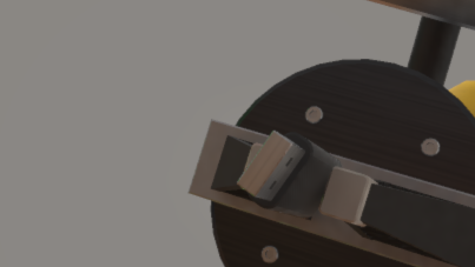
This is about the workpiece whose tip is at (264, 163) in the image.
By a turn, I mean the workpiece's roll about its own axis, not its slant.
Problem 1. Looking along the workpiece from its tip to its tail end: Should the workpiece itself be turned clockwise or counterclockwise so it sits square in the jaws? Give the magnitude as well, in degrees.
Counterclockwise, 18°

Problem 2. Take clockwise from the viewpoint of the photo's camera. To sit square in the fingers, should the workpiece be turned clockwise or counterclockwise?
Counterclockwise
